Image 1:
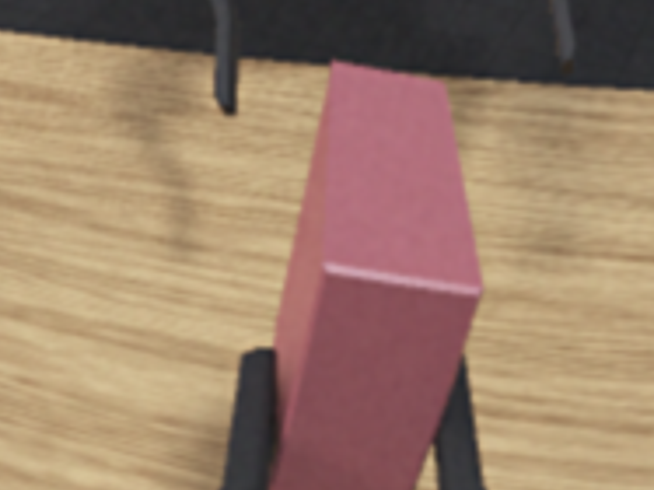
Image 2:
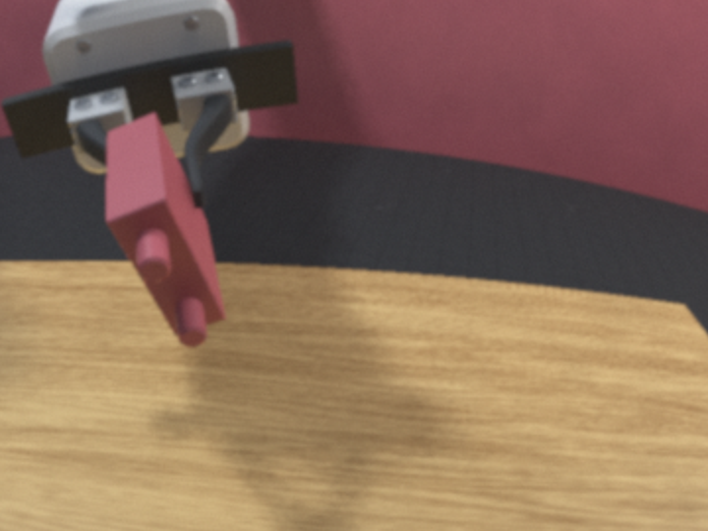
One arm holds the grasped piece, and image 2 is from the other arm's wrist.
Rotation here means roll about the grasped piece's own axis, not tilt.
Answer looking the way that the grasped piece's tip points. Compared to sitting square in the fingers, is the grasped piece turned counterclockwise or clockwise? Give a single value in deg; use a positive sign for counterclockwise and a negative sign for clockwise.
-12

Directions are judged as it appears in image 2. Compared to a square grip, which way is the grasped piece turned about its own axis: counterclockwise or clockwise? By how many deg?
12° counterclockwise

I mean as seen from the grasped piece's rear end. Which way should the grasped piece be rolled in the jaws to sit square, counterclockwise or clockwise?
Counterclockwise

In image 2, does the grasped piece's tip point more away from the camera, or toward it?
Toward
